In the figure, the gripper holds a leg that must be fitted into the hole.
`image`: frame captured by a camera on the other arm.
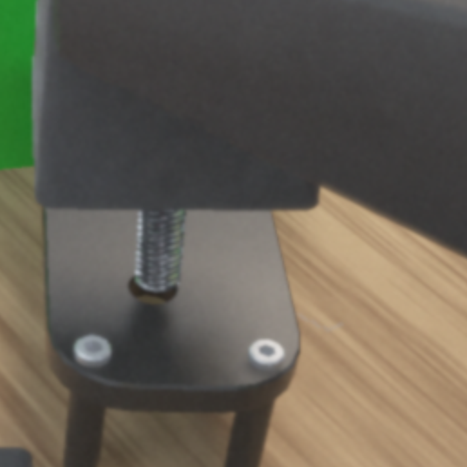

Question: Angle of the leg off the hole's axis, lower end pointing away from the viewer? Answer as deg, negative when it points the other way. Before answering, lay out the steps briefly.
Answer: Lower end at x=157, y=279
20 mm back along its center line: x=167, y=144
If it were straight, that would be at x=175, y=152
The difference has a component of 7.1 px away from the viewer
At about 4.69 px/mm, that's 7.1 / 4.69 = 1.5 mm
Its tail end leans asin(1.5 / 20) = 4° that way, so its lower end points toward the viewer
Answer: -4
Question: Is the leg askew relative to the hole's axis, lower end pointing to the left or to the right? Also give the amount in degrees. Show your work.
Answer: Lower end at x=157, y=279
20 mm back along its center line: x=167, y=144
If it were straight, that would be at x=175, y=152
The difference has a component of 9.2 px to the left
At about 8.3 px/mm, that's 9.2 / 8.3 = 1.1 mm
Its tail end leans asin(1.1 / 20) = 3° that way, so its lower end points to the right
Answer: right, 3°
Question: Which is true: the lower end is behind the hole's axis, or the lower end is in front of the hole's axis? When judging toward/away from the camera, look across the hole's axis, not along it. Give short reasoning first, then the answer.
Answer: Lower end at x=157, y=279, hole at x=152, y=287
Gap along the axis ≈ 3.1 mm
Pushed straight in, it lands at x=155, y=297
Its miss has a component of 9.7 px toward the viewer
Scale that way ≈ 4.89 px/mm
Offset = 9.7 / 4.89 = 2.0 mm
Answer: in front
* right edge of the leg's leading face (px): x=180, y=281
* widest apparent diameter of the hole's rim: 50 px
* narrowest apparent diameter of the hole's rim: 32 px
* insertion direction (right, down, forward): [-0.13, 0.74, 0.66]
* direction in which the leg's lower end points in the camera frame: [-0.08, 0.79, 0.61]
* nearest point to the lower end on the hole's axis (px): x=155, y=269
